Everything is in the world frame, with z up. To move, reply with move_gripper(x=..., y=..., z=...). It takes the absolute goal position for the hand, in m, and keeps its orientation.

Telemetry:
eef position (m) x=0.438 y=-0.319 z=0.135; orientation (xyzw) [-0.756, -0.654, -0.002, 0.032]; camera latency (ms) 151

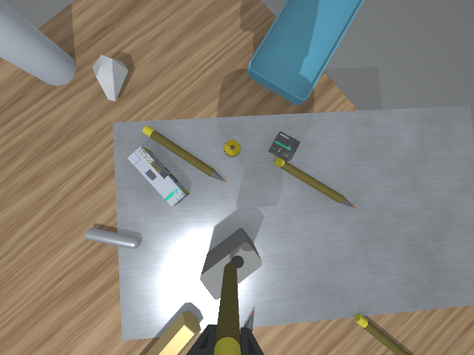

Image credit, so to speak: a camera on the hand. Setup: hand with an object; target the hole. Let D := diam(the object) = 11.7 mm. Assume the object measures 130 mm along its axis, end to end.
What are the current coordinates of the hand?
x=0.438 y=-0.319 z=0.135
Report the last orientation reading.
[-0.756, -0.654, -0.002, 0.032]
